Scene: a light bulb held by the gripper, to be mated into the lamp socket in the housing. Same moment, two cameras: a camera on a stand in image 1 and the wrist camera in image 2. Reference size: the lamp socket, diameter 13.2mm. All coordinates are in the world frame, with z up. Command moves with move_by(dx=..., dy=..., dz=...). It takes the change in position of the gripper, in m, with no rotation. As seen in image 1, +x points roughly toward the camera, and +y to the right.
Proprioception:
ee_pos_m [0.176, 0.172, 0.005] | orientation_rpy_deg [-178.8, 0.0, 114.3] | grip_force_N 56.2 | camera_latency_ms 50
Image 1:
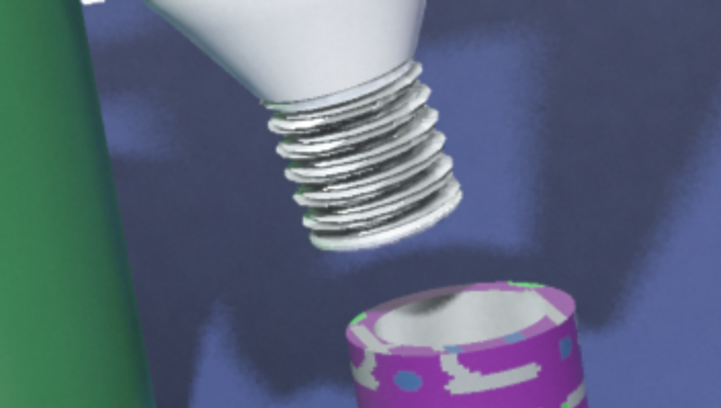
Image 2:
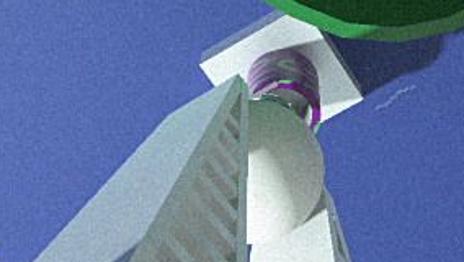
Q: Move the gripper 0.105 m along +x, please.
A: move_by(dx=0.105, dy=0.000, dz=0.000)
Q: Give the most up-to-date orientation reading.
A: [-178.8, 0.0, 114.3]
